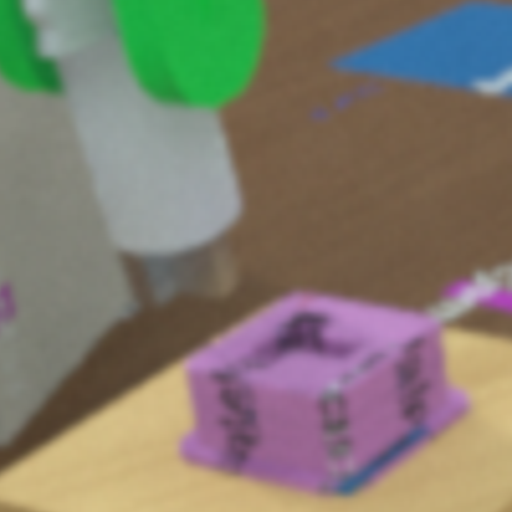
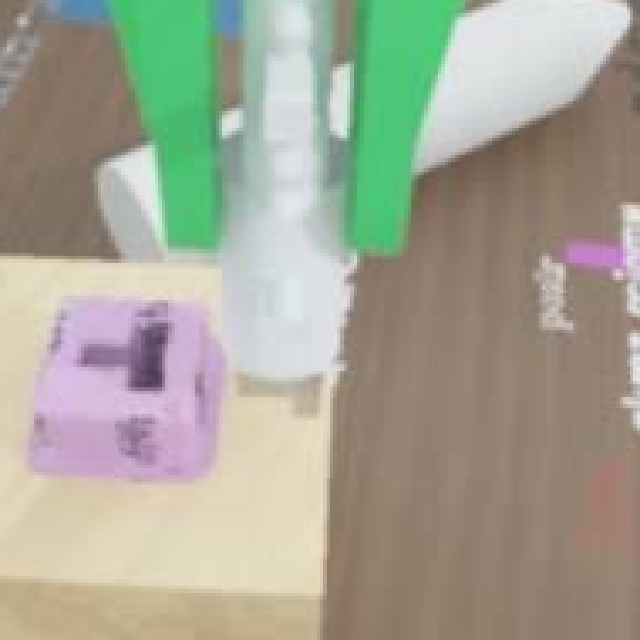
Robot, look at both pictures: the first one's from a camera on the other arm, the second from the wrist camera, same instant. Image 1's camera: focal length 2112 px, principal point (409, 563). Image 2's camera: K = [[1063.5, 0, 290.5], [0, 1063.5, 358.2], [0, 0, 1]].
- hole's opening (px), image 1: (313, 340)
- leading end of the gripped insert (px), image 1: (195, 286)
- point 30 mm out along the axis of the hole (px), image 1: (271, 47)
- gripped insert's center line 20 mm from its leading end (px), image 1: (145, 115)
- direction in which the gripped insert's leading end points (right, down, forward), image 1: [0.19, 0.79, 0.59]
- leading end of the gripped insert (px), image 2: (278, 389)
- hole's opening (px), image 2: (123, 354)
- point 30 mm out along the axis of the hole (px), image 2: (90, 160)
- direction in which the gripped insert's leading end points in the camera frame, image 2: [-0.03, 0.75, 0.67]
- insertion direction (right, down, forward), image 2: [-0.01, 0.64, 0.76]
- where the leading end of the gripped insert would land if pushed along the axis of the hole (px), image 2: (278, 394)
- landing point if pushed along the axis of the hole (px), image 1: (197, 294)
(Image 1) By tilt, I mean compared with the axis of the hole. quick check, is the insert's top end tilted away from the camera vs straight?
no
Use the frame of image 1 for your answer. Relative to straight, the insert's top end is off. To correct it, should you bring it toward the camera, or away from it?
away
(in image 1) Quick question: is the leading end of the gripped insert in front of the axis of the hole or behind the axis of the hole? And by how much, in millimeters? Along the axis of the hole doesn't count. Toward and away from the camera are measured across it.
16.6 mm behind
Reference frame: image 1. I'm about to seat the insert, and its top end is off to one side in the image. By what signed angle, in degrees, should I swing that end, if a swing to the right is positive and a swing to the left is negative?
6°
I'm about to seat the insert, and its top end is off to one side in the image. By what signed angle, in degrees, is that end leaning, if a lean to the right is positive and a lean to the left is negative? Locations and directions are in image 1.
-6°
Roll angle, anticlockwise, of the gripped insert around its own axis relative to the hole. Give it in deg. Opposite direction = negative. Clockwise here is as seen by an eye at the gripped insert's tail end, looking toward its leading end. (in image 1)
+3
